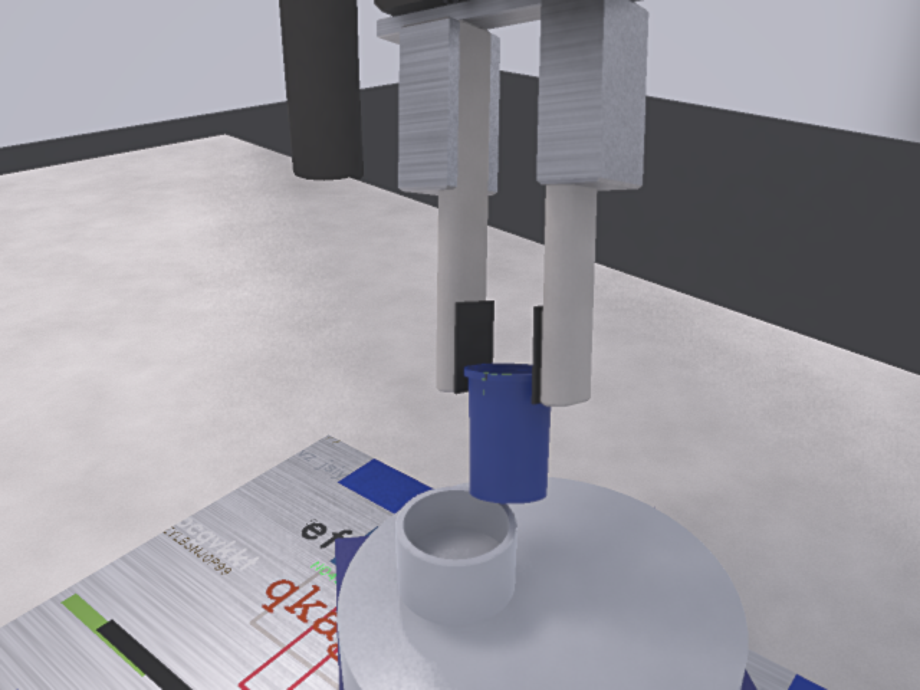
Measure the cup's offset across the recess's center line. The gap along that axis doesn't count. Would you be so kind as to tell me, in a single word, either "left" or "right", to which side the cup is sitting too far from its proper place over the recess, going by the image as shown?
right

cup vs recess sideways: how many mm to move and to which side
16 mm, left

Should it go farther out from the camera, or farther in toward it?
Farther in toward the camera, 8 mm.

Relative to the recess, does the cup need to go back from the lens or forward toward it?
Forward toward the lens, 8 mm.

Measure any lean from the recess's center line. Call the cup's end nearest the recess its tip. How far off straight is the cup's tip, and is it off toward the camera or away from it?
22°, toward the camera

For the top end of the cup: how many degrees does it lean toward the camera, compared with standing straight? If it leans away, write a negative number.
-22°
